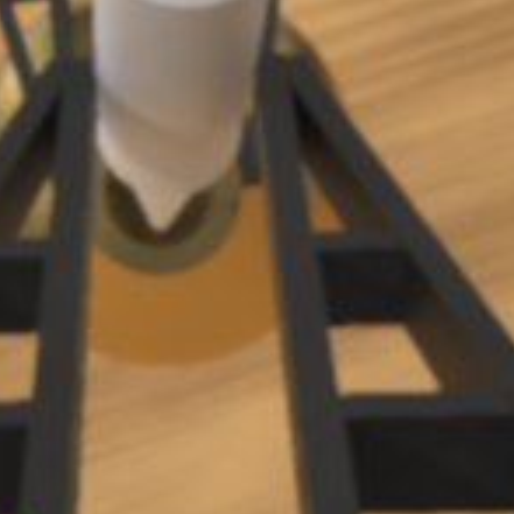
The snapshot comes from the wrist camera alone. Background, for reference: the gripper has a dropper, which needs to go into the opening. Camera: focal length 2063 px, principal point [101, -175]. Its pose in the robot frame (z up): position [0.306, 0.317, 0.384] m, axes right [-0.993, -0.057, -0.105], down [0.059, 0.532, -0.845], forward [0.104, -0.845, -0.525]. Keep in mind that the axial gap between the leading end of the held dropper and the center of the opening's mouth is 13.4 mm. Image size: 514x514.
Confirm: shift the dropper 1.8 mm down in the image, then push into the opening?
No. That move goes the wrong way. Tilt the dropper's tail end 18 degrees down in the image, pivoting on its tip. Shift the dropper 1.8 mm up in the image. Then push it straight in.
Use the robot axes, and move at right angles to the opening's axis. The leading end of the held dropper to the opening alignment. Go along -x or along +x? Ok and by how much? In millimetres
0.1 mm +x
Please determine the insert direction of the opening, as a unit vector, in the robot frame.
[0.07, -0.78, -0.63]
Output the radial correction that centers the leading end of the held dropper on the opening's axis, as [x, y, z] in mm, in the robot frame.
[0.1, -1.1, 1.4]
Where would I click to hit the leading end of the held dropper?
[160, 219]
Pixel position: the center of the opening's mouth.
[158, 190]
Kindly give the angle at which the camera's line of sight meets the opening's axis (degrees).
3
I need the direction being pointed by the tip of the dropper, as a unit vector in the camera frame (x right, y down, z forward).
[0.00, 0.42, 0.91]
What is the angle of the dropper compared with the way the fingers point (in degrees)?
42
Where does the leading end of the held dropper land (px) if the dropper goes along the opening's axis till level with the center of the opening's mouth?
[161, 210]
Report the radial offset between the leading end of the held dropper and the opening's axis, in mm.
1.9
